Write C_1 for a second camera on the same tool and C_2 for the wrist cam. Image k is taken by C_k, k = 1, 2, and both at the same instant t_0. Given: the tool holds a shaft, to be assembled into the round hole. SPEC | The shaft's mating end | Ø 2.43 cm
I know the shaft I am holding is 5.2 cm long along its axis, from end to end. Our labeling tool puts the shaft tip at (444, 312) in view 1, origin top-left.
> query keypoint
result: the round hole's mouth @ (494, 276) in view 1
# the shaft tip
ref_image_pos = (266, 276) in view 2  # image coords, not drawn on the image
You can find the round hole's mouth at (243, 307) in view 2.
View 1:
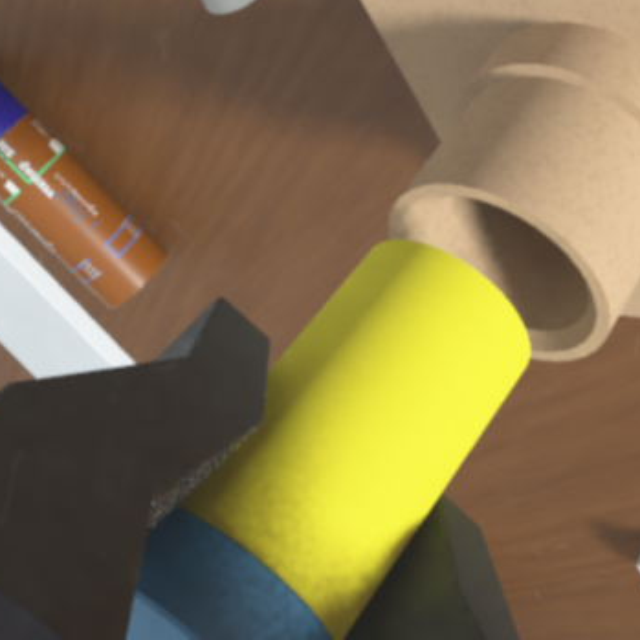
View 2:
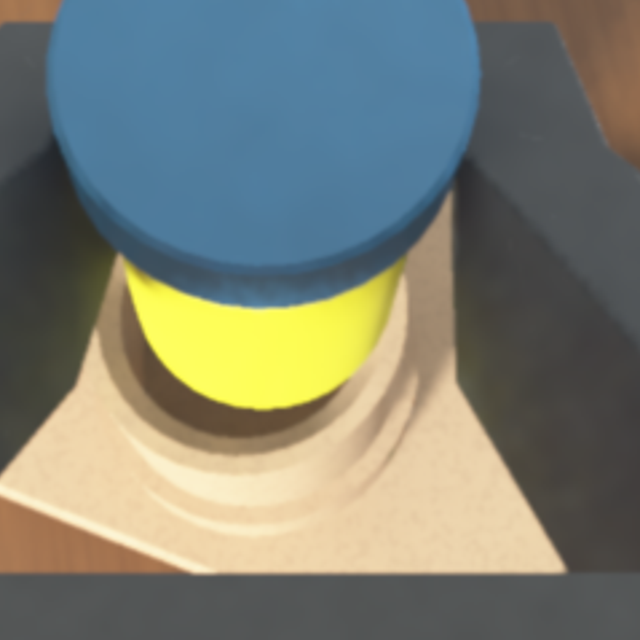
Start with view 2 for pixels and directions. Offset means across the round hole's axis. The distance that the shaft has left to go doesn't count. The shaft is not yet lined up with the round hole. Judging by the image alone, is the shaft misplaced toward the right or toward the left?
Toward the right
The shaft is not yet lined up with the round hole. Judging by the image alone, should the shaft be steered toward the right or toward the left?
Toward the left
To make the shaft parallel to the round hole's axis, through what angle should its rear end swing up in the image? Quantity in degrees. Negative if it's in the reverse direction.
0
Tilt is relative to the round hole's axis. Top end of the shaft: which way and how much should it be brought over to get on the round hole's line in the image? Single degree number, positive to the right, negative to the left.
-3°
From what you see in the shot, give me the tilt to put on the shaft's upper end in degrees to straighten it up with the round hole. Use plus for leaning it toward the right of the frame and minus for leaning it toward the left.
-3°
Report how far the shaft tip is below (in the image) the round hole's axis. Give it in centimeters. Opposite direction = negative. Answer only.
-0.1
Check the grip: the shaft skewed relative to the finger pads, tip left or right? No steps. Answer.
left
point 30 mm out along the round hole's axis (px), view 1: (374, 458)
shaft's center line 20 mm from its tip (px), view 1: (355, 429)
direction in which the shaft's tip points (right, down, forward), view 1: [0.56, -0.63, 0.53]
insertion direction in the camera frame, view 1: [0.53, -0.67, 0.52]
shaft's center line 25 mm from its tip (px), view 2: (266, 192)
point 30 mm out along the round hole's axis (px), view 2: (220, 215)
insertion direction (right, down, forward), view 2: [-0.04, 0.38, 0.92]
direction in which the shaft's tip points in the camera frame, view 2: [-0.09, 0.38, 0.92]
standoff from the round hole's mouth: 0.9 cm
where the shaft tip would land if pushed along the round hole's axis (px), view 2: (271, 299)
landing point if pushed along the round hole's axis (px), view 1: (476, 263)
